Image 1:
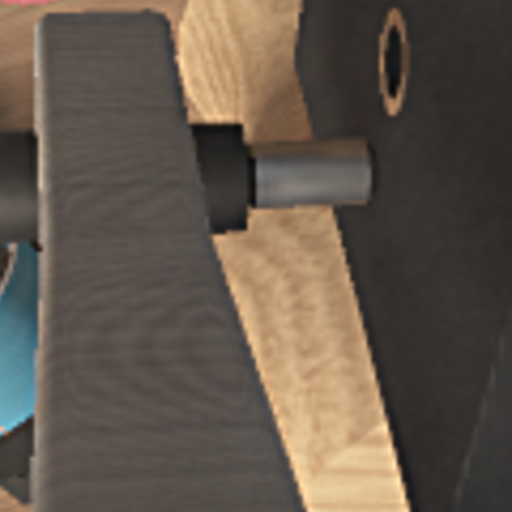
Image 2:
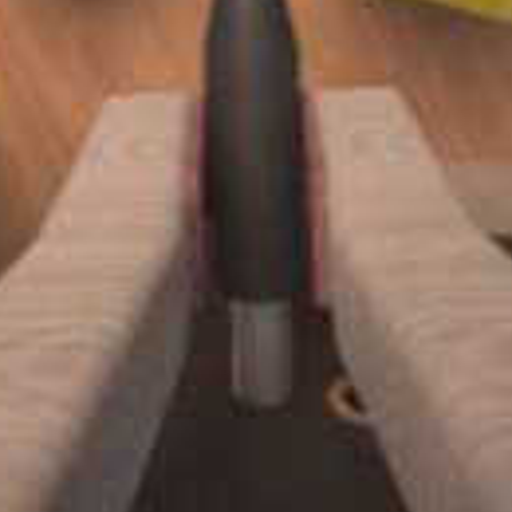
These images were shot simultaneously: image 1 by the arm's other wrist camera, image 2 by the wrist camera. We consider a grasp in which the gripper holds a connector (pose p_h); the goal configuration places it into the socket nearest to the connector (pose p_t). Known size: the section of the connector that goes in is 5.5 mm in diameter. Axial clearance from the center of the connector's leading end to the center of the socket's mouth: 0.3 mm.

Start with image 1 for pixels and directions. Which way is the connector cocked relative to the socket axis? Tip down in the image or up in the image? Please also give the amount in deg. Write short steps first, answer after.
Tip at (372, 171)
20 mm back along its center line: (132, 181)
If it were straight, that would be at (132, 168)
The difference has a component of 12.7 px down in the image
At about 12.3 px/mm, that's 12.7 / 12.3 = 1.0 mm
Its tail end leans asin(1.0 / 20) = 3° that way, so its tip points up in the image
Final answer: up, 3°

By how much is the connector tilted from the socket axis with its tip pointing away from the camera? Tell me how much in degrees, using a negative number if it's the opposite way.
-1

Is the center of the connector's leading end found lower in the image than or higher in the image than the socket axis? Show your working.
Tip at (372, 171), socket at (393, 61)
Gap along the axis ≈ 0.3 mm
Pushed straight in, it lands at (376, 171)
Its miss has a component of 109.7 px down in the image
Scale that way ≈ 12.33 px/mm
Offset = 109.7 / 12.33 = 8.9 mm
Final answer: lower

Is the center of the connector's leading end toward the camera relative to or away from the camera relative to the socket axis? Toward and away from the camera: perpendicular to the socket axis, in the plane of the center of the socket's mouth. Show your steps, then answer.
Image 1: tip at (372, 171), socket at (393, 61)
Image 2: tip at (263, 396), socket at (374, 399)
Let g be the gap along the axis, d the offset away from image 1's camera, and s the offset downward in image 1
s ≈ 8.9 mm
In image 1 it looks 1.5 mm out along the axis: 0.97 g + 0.25 d - 0.01 s = 1.5
In image 2 it looks -10.3 mm across the axis (right is positive): -0.67 d - 0.75 s = -10.3
Solving: g = 0.2 mm, d = 5.4 mm
Final answer: away
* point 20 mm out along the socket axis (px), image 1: (143, 56)
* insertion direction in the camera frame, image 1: [1.00, 0.01, 0.08]
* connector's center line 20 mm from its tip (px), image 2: (255, 183)
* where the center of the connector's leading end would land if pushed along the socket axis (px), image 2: (263, 399)

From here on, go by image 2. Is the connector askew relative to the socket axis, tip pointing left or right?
right

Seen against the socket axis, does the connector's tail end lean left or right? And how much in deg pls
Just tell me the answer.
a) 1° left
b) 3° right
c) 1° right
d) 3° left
d
